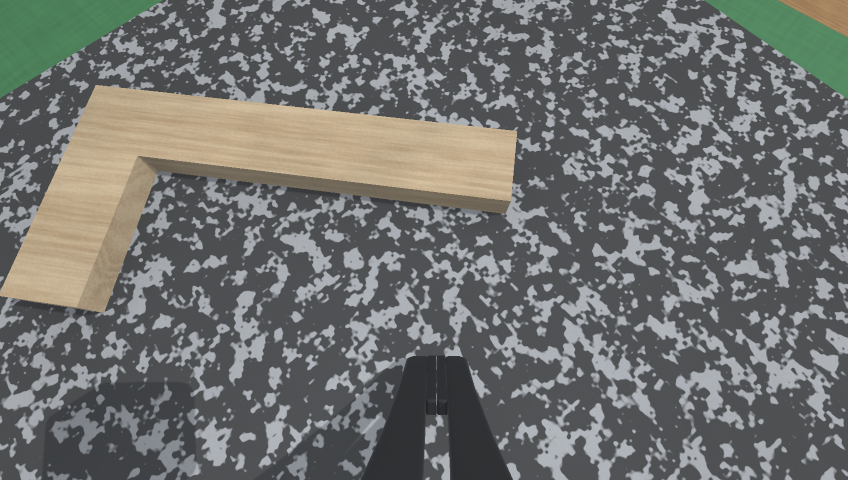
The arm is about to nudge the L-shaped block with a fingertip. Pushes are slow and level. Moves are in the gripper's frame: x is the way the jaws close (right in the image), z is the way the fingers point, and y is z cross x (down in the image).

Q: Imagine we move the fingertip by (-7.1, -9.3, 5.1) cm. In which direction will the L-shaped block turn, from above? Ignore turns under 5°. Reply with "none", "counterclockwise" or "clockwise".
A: counterclockwise
